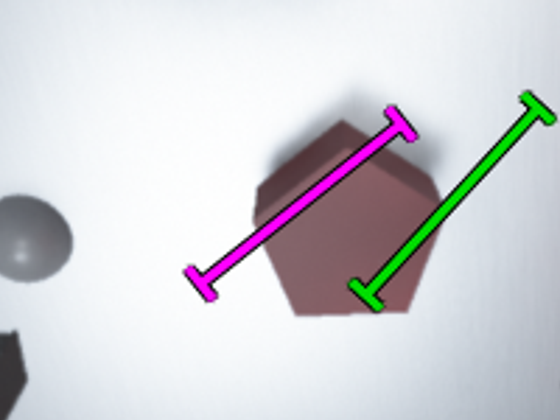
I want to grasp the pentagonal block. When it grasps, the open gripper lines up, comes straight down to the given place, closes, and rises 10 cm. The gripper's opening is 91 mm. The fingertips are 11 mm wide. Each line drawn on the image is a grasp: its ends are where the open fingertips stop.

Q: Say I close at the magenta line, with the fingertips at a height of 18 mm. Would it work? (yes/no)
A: yes
